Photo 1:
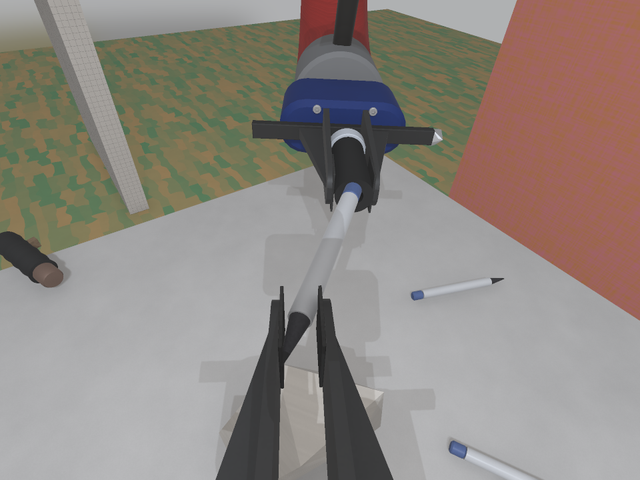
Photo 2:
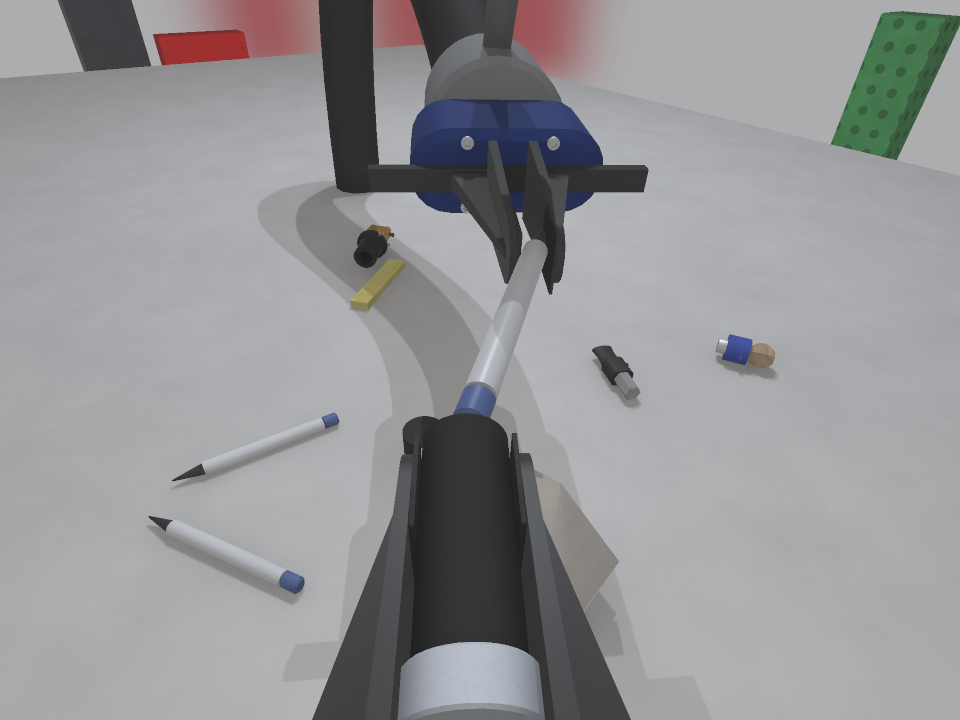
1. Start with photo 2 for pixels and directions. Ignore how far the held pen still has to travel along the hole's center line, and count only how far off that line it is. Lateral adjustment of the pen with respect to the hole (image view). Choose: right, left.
Left

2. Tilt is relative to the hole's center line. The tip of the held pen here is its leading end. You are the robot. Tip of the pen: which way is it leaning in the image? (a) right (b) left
b

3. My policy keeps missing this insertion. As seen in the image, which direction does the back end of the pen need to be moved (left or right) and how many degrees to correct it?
Left, 17 degrees

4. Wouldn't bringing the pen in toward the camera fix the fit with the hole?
No
